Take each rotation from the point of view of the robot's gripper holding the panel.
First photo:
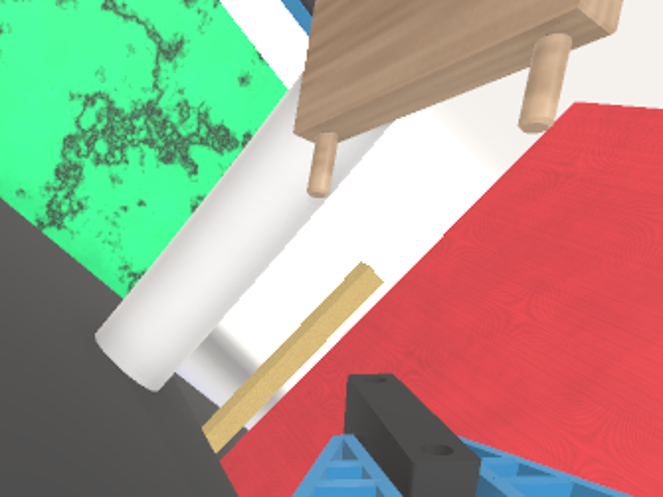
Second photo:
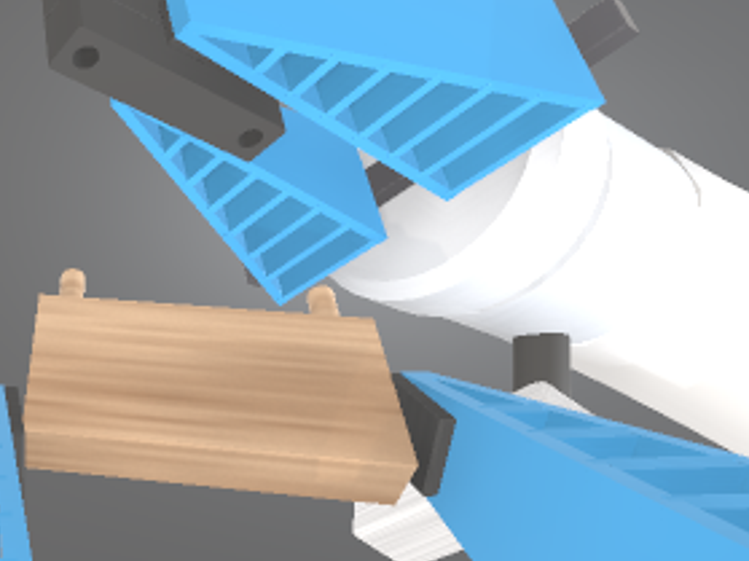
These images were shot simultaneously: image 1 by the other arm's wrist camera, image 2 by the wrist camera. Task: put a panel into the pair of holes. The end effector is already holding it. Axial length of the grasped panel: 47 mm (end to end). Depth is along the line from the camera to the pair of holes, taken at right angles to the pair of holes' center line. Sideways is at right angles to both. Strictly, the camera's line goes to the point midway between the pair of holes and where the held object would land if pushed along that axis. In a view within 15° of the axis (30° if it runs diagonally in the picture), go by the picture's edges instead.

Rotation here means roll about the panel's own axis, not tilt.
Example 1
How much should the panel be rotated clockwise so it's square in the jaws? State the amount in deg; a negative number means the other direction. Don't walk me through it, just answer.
-1
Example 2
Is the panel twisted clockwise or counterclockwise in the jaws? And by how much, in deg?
1 degree clockwise
